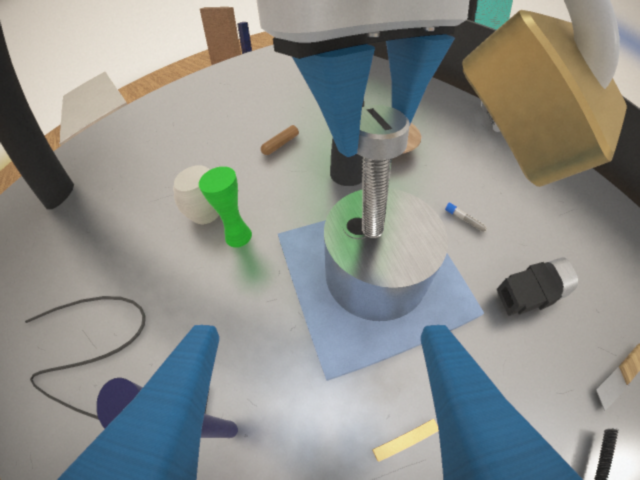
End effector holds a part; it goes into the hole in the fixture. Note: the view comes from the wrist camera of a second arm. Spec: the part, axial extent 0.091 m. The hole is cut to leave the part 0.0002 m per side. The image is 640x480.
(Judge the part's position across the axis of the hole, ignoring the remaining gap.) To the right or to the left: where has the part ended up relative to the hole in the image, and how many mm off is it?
To the right, 10.8 mm

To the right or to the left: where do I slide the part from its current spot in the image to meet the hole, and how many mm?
To the left, 10.8 mm

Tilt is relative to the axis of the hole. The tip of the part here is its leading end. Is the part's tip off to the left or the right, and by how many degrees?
The right, 3°

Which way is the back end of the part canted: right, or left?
It's canted left.

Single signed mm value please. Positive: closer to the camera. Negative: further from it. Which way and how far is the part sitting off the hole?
1.8

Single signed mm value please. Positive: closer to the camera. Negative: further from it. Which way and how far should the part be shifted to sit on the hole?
-1.8

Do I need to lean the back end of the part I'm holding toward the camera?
No.
